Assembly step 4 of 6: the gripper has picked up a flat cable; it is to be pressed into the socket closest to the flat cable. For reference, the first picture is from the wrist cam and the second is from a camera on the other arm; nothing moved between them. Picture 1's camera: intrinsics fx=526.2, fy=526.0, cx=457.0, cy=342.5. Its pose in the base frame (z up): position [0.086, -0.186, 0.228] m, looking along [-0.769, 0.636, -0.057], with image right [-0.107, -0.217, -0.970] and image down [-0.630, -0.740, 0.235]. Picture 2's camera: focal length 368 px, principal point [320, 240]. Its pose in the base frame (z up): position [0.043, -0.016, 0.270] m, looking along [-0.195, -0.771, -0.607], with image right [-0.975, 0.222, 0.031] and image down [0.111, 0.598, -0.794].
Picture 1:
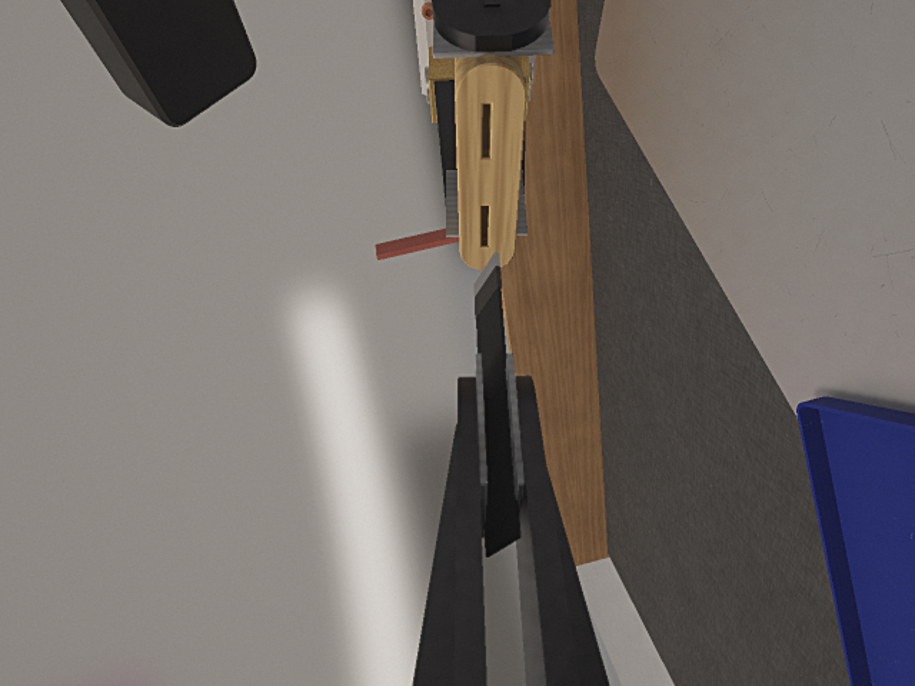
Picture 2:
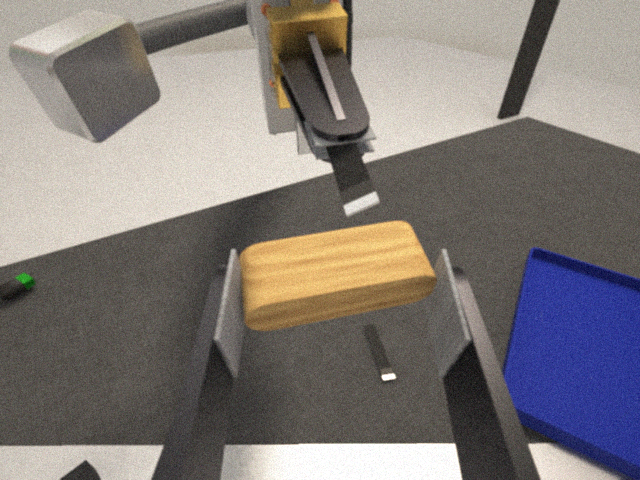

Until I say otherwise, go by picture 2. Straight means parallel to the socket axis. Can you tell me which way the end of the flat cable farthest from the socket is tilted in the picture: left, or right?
Right

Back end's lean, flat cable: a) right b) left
a

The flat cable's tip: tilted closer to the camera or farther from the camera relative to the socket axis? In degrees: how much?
1 degree closer

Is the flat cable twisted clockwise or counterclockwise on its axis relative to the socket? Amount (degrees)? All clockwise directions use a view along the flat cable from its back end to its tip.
24 degrees clockwise

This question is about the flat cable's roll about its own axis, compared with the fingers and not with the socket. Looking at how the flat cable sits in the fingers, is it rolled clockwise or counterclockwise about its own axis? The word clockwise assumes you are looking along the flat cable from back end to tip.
clockwise

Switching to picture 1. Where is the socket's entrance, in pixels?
[485, 227]

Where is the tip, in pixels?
[486, 269]

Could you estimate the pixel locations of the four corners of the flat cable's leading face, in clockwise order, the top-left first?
[494, 251], [499, 253], [478, 285], [473, 284]

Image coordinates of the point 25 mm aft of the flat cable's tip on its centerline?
[491, 364]

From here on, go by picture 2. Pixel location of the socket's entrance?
[366, 238]

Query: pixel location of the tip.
[363, 208]

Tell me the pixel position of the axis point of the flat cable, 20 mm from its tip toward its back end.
[348, 166]

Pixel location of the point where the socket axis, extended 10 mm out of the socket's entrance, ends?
[356, 213]

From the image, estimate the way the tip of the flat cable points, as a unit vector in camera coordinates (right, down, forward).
[0.17, 0.76, -0.63]

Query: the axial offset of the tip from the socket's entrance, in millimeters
11.2

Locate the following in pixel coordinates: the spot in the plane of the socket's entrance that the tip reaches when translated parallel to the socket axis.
[374, 236]

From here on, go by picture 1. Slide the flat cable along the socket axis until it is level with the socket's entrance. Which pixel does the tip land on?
[484, 235]

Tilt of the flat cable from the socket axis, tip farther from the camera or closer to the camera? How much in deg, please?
2 degrees closer

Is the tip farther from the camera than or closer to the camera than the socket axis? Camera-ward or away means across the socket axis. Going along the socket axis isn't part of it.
farther
